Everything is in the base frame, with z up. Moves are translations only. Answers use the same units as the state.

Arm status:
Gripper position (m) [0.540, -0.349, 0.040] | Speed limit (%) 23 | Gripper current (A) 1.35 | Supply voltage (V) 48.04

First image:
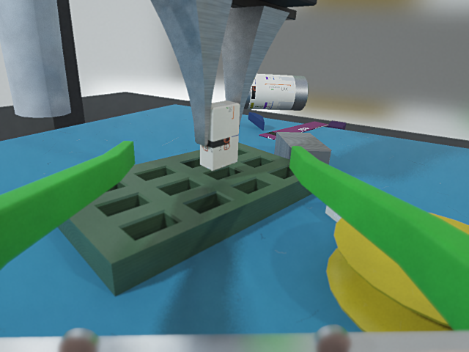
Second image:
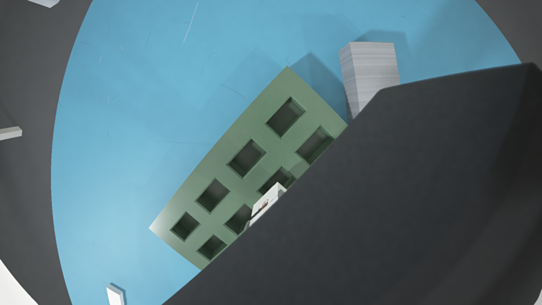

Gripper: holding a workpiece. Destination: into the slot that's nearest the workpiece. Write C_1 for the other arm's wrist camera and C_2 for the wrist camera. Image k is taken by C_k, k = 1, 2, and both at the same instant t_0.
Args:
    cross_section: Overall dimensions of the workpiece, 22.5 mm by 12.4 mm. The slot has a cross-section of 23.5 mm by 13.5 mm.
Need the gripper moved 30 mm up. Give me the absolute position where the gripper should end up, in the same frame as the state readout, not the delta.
[0.540, -0.349, 0.070]
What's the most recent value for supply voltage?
48.04 V
